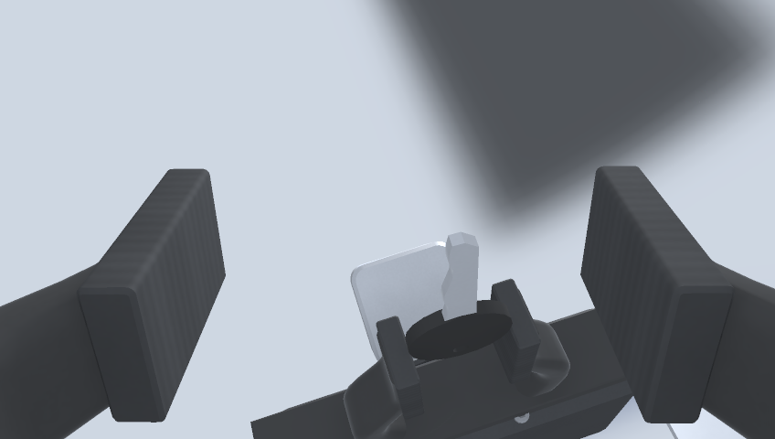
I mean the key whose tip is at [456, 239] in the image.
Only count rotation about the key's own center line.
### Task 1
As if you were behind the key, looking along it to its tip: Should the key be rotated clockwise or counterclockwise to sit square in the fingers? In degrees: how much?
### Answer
clockwise, 3 degrees
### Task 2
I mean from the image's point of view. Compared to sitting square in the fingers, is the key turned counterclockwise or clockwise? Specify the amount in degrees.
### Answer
clockwise, 3 degrees
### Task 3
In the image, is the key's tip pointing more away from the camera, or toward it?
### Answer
toward
